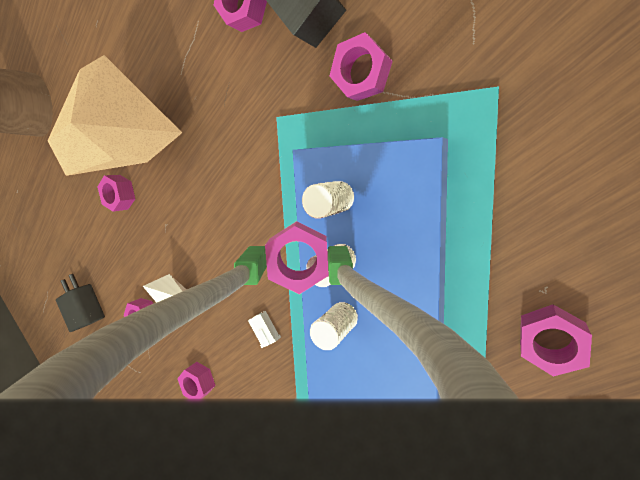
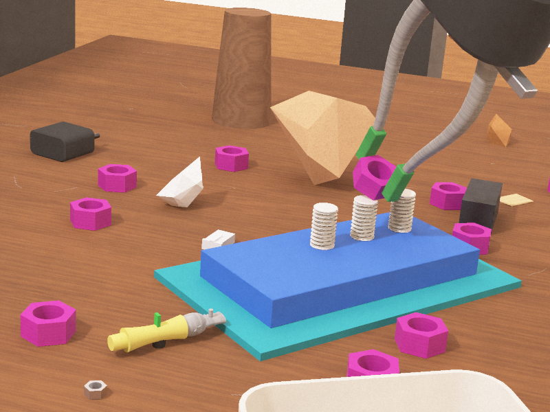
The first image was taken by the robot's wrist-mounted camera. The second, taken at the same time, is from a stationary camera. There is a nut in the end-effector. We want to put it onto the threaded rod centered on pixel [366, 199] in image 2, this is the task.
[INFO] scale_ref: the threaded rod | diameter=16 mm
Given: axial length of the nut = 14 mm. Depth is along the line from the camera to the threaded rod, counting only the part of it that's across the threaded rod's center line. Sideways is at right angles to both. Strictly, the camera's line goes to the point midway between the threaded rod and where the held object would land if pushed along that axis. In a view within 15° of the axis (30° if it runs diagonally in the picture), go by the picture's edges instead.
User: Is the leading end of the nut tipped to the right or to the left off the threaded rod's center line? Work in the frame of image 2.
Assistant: left
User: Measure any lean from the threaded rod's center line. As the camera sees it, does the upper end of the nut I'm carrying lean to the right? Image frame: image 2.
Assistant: Yes
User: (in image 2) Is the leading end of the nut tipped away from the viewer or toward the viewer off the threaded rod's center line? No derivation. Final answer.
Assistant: away
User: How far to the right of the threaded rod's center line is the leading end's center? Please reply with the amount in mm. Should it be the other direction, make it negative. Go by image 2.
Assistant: 3
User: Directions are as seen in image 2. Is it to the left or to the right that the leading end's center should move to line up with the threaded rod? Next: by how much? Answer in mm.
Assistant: left, 3 mm
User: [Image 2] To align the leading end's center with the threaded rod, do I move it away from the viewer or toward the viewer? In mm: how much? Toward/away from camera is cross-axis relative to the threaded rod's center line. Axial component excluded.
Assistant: toward, 12 mm
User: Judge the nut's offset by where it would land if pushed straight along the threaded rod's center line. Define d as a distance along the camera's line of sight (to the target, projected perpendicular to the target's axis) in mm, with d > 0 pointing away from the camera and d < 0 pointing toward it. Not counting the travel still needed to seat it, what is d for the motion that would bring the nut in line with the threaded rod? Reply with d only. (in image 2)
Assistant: -12
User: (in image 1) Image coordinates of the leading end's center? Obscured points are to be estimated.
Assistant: x=298, y=252
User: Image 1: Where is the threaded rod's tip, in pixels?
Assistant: x=320, y=271
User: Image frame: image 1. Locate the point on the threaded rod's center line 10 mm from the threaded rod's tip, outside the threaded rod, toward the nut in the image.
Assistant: x=309, y=277
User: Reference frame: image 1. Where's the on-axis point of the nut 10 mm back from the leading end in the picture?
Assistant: x=297, y=258
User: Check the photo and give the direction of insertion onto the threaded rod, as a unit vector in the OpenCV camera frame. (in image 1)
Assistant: [0.46, -0.20, 0.86]
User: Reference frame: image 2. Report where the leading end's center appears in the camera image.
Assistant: x=371, y=184
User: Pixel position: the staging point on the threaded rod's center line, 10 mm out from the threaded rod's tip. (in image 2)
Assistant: x=367, y=184
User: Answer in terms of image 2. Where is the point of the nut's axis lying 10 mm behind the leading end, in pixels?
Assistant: x=377, y=174
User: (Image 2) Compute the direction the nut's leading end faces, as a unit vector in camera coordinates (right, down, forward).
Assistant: [-0.32, 0.68, 0.66]
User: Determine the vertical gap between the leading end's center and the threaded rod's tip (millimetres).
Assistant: 6 mm
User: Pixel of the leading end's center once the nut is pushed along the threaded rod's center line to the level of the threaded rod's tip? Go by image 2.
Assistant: x=370, y=193
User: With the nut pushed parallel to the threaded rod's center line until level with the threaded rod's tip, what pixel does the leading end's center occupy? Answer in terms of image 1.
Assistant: x=305, y=250
